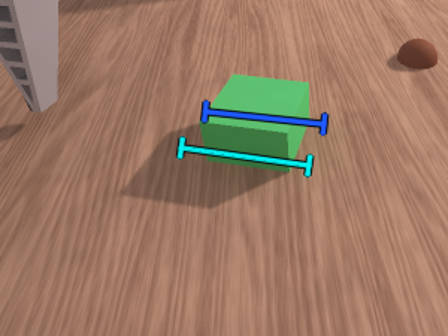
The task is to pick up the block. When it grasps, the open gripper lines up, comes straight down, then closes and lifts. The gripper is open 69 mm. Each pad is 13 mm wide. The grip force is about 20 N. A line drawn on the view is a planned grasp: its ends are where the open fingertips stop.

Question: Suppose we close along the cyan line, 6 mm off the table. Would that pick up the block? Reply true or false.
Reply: true
